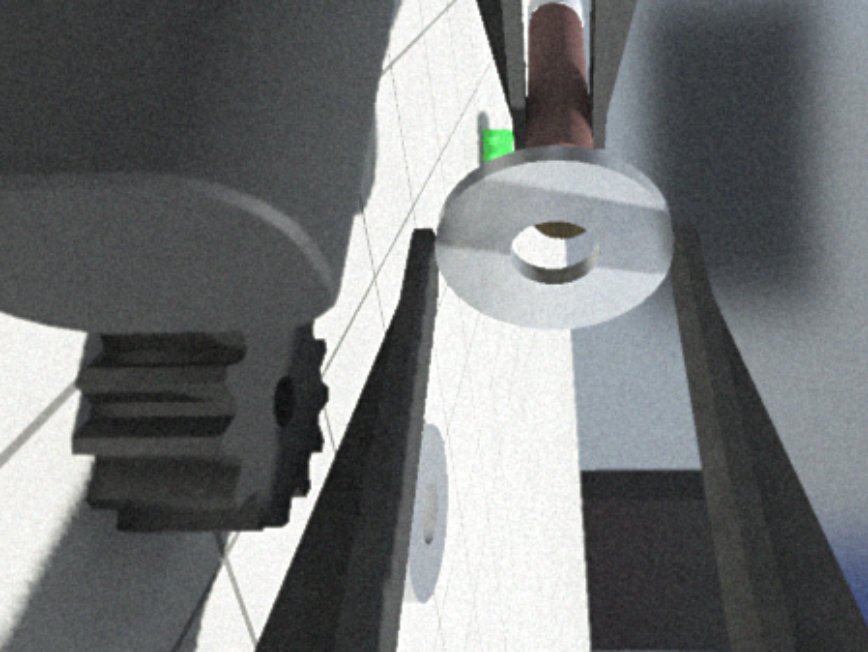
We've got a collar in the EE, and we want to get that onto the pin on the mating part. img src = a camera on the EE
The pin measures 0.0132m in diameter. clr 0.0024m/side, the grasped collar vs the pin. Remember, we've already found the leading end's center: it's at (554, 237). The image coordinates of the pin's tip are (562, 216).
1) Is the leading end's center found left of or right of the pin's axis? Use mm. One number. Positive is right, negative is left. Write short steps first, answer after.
Leading end at (554, 237), pin at (562, 216)
Gap along the axis ≈ 6.1 mm
Pushed straight on, it lands at (553, 217)
Its miss has a component of 8.3 px left
Scale that way ≈ 4.78 px/mm
Offset = 8.3 / 4.78 = 1.7 mm
Answer: -1.7
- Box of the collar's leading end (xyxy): [436, 145, 671, 313]
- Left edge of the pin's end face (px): (530, 217)
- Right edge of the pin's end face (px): (593, 216)
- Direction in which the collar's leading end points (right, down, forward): [-0.03, -0.70, 0.72]
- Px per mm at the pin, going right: 4.8
